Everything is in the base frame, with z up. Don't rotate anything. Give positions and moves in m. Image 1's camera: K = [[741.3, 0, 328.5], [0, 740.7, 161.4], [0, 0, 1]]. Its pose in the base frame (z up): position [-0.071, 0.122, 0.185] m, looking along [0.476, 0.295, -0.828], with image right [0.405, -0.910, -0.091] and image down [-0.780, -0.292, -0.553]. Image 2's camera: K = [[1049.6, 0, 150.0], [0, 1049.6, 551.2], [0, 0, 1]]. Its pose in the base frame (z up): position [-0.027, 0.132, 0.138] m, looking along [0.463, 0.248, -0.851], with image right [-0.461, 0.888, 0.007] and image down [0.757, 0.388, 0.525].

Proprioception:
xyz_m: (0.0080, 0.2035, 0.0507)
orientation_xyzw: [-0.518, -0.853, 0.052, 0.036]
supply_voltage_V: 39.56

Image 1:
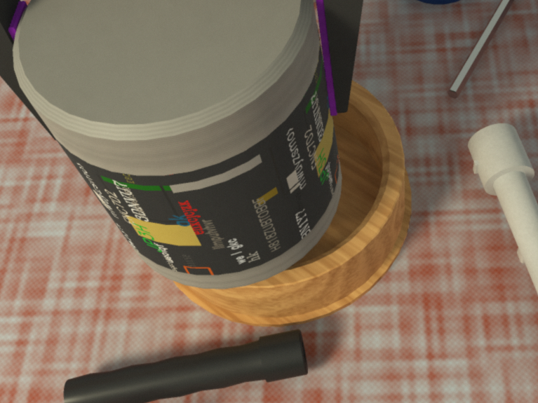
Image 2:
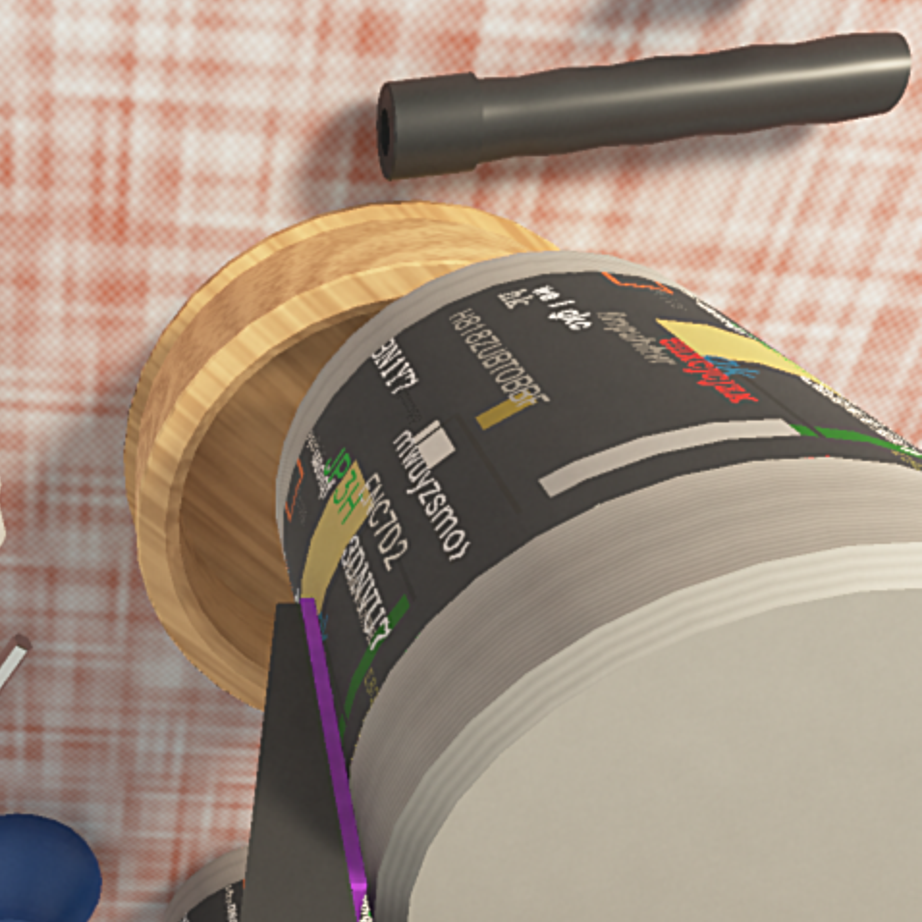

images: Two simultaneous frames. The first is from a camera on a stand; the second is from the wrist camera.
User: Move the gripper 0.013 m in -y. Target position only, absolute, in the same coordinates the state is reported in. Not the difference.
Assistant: (0.0080, 0.1905, 0.0507)
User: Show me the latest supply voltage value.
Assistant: 39.56 V
